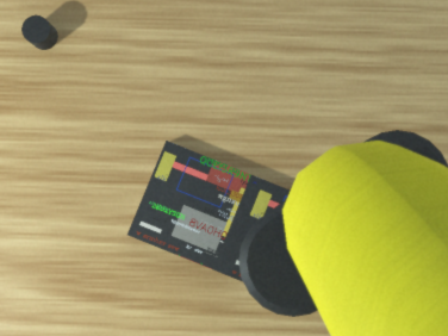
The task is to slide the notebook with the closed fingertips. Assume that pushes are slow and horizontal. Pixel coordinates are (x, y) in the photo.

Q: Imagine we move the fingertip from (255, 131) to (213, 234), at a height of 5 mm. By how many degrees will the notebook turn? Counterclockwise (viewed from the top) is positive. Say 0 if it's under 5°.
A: 0
